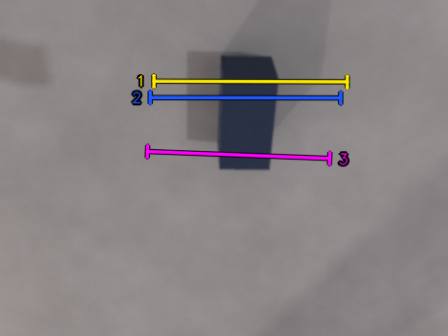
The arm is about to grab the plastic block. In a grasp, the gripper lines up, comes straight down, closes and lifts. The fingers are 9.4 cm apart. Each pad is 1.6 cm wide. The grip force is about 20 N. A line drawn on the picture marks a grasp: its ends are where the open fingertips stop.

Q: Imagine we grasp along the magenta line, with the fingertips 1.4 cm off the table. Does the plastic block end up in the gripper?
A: Yes
